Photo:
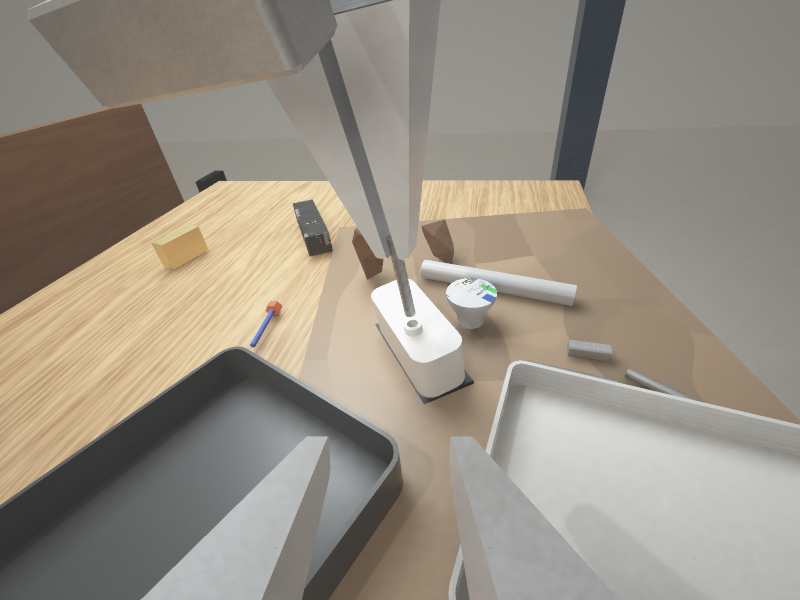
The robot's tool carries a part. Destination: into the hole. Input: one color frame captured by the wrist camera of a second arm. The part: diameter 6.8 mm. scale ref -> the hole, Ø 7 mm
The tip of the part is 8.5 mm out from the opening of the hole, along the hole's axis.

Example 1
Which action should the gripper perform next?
It's lined up and straight, so guide it straight in.
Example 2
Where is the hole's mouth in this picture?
[412, 323]
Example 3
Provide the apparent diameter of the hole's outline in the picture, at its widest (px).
11 px
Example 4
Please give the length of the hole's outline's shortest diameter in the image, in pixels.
7 px
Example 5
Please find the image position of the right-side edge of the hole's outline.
[417, 322]
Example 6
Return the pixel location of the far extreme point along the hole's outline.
[411, 319]
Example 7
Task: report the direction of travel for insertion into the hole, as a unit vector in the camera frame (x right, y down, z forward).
[0.17, 0.76, 0.62]
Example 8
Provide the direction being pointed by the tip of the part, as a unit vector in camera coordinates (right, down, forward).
[0.19, 0.77, 0.61]
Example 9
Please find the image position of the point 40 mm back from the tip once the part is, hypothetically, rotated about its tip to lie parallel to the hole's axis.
[399, 260]
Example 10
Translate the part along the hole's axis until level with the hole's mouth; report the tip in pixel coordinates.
[412, 323]
